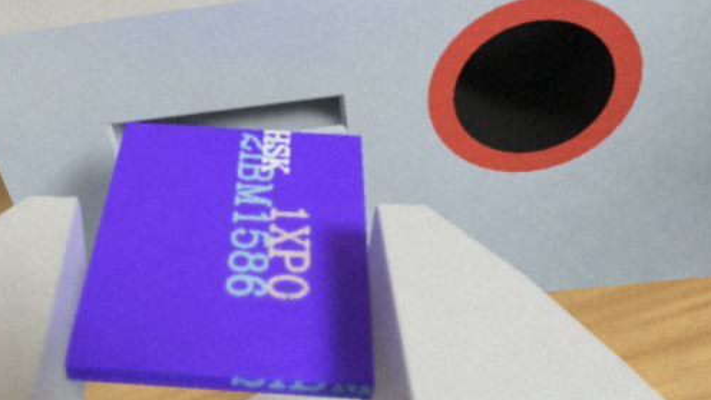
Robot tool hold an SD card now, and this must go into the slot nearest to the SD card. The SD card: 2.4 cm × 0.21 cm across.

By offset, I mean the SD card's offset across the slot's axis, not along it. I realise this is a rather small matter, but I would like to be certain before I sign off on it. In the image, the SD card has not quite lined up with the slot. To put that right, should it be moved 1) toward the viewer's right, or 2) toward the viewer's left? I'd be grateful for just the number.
2
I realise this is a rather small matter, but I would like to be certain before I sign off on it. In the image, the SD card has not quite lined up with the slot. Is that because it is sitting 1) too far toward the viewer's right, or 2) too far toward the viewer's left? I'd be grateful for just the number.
1
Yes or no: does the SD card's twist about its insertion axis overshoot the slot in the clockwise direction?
Yes
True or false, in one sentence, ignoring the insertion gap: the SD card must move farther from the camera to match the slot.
True, it must move farther from the camera.
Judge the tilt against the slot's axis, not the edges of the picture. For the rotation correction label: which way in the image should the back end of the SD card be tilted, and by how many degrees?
Right, 2°
